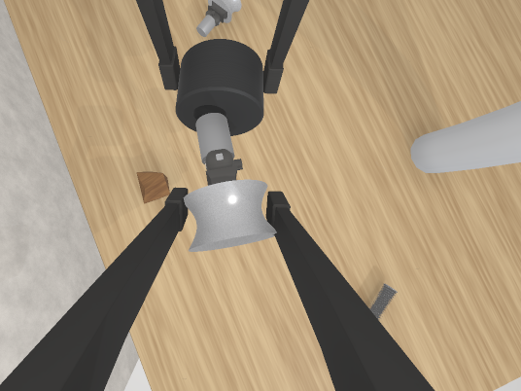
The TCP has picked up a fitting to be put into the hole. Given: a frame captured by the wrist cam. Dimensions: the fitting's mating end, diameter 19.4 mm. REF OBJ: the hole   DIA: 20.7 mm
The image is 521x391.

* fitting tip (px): [211, 121]
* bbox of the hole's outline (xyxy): [192, 105, 226, 123]
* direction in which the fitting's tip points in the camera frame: [-0.18, -0.92, 0.36]
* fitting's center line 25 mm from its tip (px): [218, 158]
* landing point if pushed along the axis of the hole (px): [211, 116]
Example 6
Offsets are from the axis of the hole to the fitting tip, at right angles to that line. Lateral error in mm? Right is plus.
1 mm
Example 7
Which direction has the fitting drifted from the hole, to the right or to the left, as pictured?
It has drifted to the right.
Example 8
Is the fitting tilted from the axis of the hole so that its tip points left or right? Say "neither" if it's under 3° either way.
left
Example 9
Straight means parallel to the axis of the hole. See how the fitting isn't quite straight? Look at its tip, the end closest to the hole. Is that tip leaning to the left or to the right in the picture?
Left
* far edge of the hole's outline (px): [209, 123]
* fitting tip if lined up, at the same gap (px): [209, 119]
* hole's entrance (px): [209, 114]
